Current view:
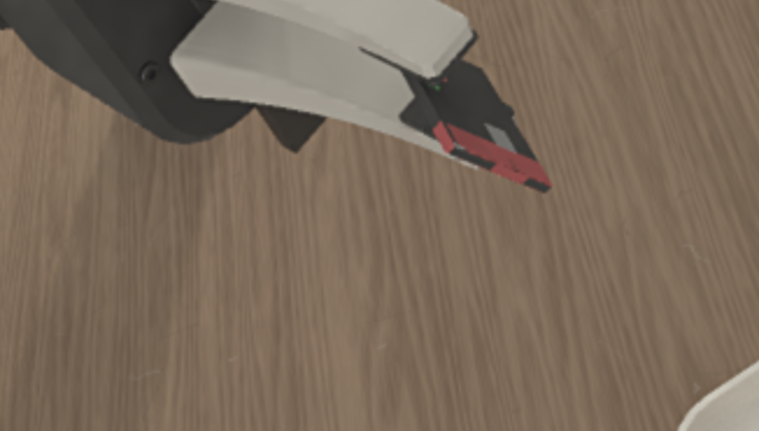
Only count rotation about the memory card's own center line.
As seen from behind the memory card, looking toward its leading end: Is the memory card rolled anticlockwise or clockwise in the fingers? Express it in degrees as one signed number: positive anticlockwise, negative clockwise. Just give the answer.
-27.5

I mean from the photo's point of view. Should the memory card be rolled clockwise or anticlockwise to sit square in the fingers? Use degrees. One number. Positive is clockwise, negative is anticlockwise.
+27.5
